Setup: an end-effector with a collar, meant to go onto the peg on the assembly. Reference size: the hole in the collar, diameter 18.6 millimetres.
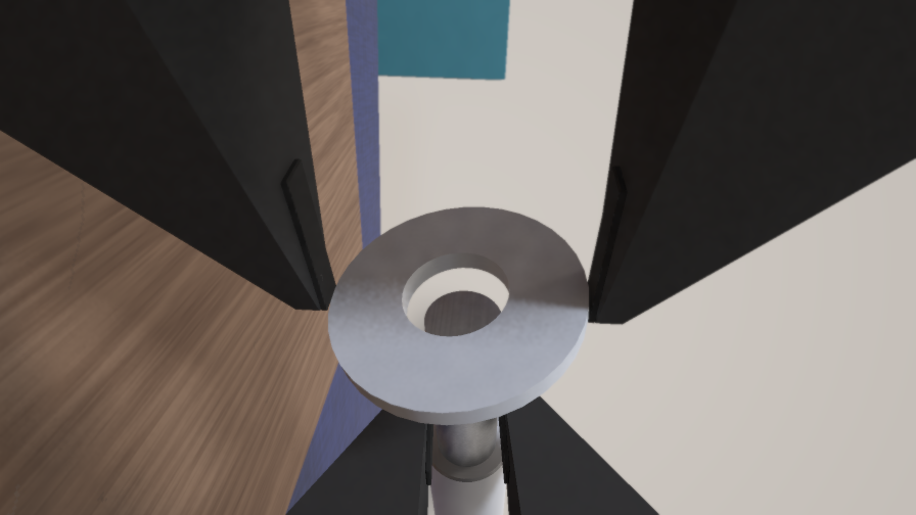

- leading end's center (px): [458, 306]
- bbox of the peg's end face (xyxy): [424, 290, 502, 351]
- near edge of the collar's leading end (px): [462, 425]
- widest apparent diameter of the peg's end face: 78 px
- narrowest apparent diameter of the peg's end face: 61 px
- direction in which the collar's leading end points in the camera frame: [0.15, 0.69, 0.71]
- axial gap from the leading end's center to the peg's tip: 0.0141 m
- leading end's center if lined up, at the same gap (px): [461, 271]
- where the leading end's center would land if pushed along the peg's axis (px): [460, 354]
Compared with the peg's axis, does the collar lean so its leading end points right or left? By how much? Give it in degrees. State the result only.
7° right
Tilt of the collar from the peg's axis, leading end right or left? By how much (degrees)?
7° right
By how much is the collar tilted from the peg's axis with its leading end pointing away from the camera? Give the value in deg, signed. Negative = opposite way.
2
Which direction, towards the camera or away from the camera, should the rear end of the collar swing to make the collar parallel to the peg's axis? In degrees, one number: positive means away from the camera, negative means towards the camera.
2
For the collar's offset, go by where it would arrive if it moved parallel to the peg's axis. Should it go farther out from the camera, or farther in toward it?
Farther out from the camera, 8.7 mm.
